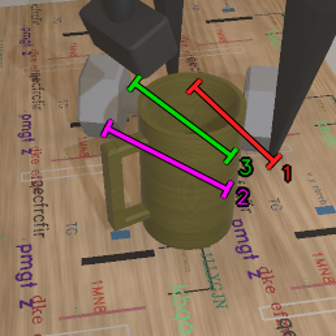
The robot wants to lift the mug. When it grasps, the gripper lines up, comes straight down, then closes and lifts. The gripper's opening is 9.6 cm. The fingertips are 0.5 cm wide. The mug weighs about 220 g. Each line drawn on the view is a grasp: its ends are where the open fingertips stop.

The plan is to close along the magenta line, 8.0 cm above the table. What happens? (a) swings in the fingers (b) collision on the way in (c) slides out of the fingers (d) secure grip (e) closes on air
d
